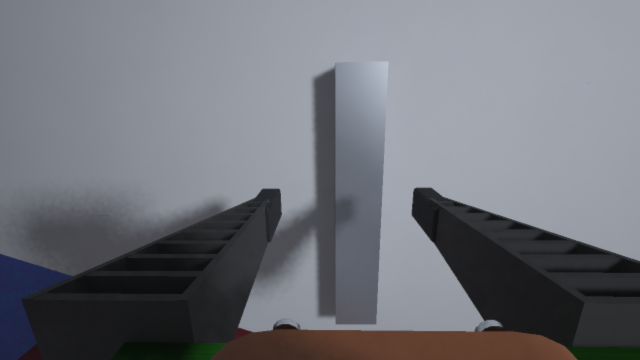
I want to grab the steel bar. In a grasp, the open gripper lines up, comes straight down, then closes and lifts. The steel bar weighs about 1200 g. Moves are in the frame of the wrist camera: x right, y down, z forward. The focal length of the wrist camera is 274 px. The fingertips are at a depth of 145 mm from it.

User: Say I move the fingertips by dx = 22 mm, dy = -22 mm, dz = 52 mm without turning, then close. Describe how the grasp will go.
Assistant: It swings in the fingers, since they grip too far from its center of mass.
